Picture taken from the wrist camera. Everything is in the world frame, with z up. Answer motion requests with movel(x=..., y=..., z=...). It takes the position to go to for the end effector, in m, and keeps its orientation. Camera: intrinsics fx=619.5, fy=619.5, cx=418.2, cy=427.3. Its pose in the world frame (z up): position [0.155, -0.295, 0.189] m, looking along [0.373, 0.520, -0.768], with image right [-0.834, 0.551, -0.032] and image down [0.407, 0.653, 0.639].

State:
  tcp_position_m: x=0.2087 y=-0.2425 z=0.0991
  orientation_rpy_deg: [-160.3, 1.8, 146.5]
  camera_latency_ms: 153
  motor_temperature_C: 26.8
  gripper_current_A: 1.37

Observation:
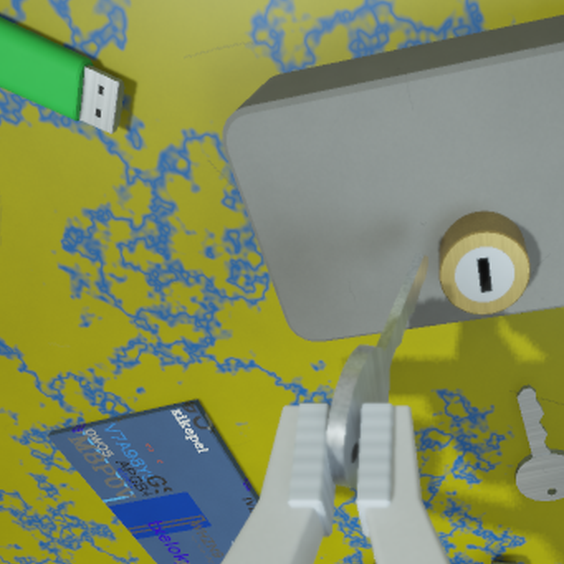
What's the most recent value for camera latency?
153 ms

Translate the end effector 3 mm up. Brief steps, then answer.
Now at x=0.2087 y=-0.2425 z=0.0991
Move by x=0.0000 y=0.0000 z=0.0030
x: 0.2087 + 0.0000 = 0.2087
y: -0.2425 + 0.0000 = -0.2425
z: 0.0991 + 0.0030 = 0.1021
Final answer: movel(x=0.2087, y=-0.2425, z=0.1021)
